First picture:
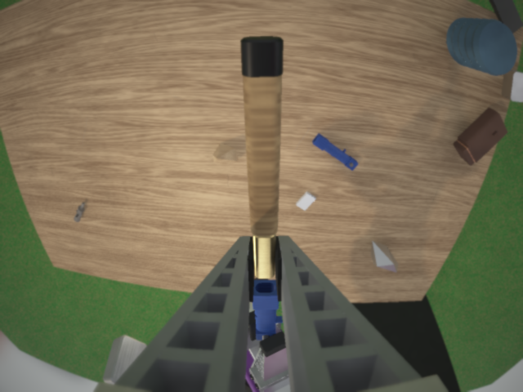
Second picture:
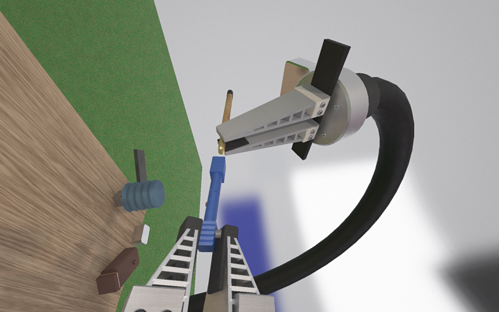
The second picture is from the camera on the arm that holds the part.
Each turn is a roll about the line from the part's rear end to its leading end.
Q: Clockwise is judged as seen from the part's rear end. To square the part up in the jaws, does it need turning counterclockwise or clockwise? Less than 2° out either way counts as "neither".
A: clockwise

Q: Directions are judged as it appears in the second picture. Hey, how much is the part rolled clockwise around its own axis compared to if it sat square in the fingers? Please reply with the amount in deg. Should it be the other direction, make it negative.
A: -27
